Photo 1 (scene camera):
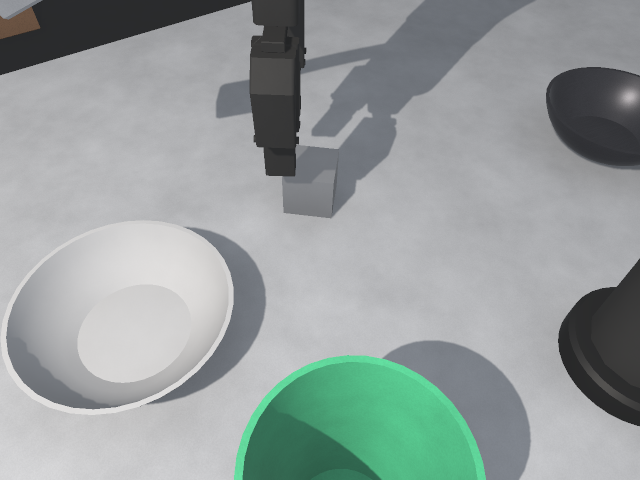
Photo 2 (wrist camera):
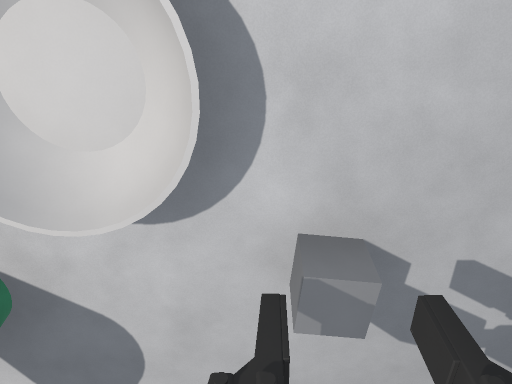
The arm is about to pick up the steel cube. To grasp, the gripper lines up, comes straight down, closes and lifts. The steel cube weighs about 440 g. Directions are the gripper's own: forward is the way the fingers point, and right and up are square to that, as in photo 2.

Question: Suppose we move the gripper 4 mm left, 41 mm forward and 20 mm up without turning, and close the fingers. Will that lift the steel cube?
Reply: No.

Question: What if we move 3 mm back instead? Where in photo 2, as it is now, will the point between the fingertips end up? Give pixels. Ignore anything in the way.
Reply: (350, 316)

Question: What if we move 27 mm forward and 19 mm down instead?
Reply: (334, 299)

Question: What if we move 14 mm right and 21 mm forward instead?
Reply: (369, 280)

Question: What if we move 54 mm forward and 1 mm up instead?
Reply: (329, 238)

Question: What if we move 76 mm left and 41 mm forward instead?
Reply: (192, 254)

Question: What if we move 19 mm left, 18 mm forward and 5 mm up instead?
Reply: (301, 276)

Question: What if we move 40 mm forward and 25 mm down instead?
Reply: (329, 291)
